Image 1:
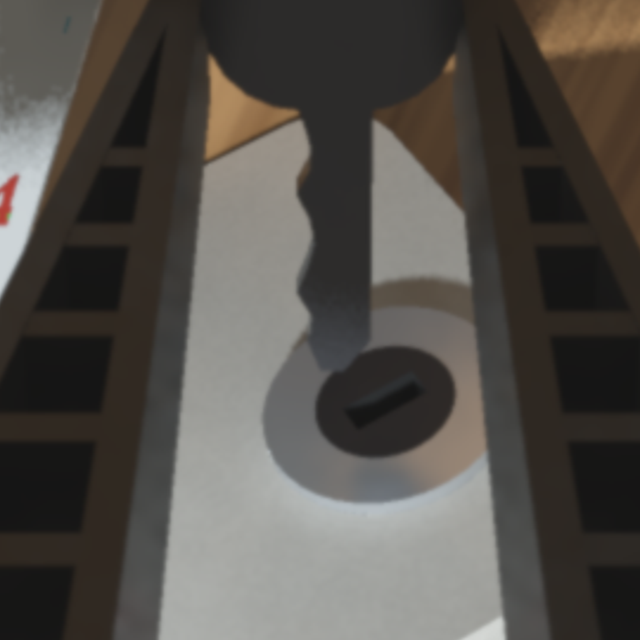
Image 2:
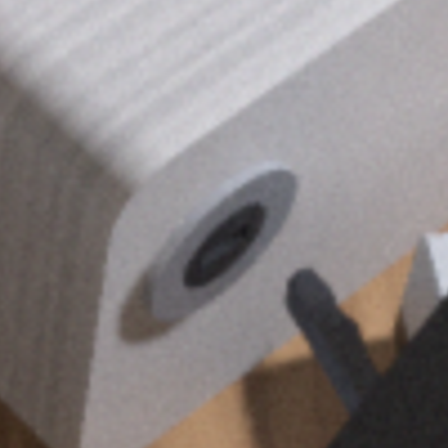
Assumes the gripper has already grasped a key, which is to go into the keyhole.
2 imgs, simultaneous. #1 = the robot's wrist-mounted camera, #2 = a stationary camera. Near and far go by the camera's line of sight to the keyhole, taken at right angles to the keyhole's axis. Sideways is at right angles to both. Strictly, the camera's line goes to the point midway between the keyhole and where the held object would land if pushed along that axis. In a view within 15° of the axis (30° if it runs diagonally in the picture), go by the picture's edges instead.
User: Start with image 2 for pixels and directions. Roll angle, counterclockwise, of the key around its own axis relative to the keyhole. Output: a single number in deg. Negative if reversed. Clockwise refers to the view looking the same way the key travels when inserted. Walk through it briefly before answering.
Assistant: Across its tip, its midline runs from (292, 280) to (304, 267)
Matched to the keyhole, that would run from (296, 279) to (300, 268)
So it's rolled about 26° clockwise
So: -26
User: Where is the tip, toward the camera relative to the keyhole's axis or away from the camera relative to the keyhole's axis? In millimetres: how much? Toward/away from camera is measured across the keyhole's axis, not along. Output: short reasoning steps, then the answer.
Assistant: Image 2: tip at (298, 274), keyhole at (225, 245)
Image 1: tip at (331, 361), keyhole at (385, 400)
Let g be the gap along the axis, d the offset away from image 2's camera, and s the offset downward in image 2
s ≈ -3.1 mm
In image 2 it looks 7.7 mm out along the axis: 0.94 g + 0.34 d = 7.7
In image 1 it looks -3.3 mm across the axis (right is positive): -0.7 d + 0.71 s = -3.3
Solving: g = 7.6 mm, d = 1.6 mm
So: Away, 1.6 mm
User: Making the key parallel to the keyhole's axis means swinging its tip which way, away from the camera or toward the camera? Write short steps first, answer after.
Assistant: If it were straight, the key would be seen about 71° from end-on
It's seen about 68° from end-on
Its back end leans 71 - 68 = 3° toward the camera, so its tip points away from the camera
So: Toward
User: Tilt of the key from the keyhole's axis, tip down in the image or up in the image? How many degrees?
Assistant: Up, 16 degrees
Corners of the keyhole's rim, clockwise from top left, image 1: (342, 409), (411, 371), (427, 392), (357, 430)
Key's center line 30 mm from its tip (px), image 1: (331, 42)
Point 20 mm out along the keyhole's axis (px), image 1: (336, 238)
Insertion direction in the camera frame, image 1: [0.21, 0.74, 0.64]
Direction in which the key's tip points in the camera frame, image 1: [0.00, 0.87, 0.50]
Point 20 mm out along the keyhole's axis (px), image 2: (359, 368)
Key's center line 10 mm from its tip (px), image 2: (344, 350)
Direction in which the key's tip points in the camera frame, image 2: [-0.37, -0.77, 0.51]
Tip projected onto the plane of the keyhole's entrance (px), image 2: (248, 228)
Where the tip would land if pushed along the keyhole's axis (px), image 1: (350, 420)
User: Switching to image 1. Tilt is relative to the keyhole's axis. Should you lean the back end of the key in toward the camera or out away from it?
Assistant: toward
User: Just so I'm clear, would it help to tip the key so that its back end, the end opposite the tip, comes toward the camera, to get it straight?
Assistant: Yes
